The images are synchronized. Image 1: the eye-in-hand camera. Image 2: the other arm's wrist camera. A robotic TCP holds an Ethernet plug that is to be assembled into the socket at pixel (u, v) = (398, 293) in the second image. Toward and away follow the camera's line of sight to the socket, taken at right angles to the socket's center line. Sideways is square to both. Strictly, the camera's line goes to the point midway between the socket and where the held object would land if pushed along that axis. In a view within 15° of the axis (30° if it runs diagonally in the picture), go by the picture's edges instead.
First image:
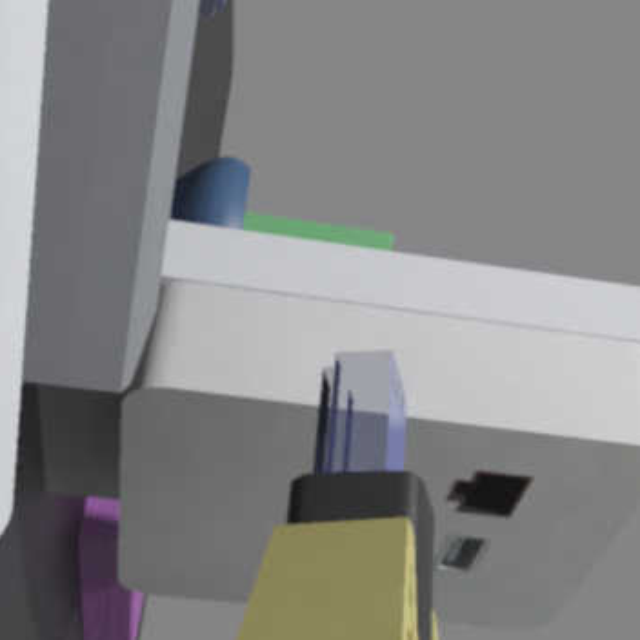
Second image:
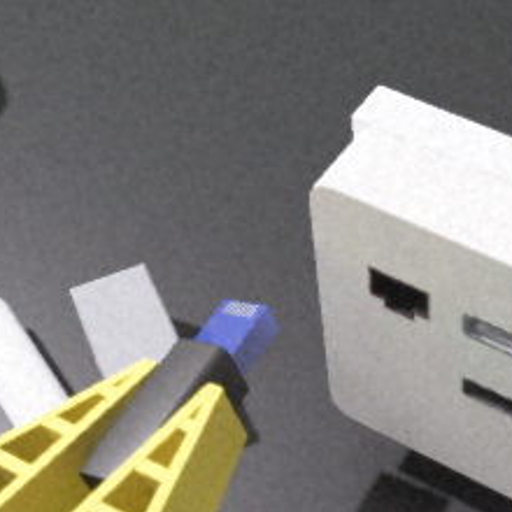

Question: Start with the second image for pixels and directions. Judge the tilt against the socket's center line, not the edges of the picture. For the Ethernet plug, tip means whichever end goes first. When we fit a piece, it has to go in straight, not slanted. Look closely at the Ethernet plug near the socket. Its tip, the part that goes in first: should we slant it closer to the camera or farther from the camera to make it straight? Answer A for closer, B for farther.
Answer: A
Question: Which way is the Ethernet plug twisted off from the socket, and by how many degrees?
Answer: Counterclockwise, 19°
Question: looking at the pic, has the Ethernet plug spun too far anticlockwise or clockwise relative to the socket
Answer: anticlockwise
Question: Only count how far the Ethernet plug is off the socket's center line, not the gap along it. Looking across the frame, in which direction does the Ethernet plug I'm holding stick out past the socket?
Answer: To the left.
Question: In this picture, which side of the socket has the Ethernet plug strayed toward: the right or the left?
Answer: It has strayed toward the left.
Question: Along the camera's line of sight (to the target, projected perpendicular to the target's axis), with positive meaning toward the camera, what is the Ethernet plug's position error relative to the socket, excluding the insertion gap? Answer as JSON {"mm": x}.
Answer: {"mm": -36}
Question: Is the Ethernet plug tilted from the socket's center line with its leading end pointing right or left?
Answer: left
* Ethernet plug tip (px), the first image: (372, 374)
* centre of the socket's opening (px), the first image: (493, 494)
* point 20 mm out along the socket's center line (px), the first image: (496, 633)
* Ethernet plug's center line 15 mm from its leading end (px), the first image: (364, 495)
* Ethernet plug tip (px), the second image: (252, 312)
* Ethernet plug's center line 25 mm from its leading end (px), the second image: (188, 399)
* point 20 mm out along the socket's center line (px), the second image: (342, 367)
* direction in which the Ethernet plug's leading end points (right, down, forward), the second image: [0.46, -0.72, 0.51]
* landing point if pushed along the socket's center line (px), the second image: (262, 300)
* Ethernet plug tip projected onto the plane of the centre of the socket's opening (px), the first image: (374, 346)
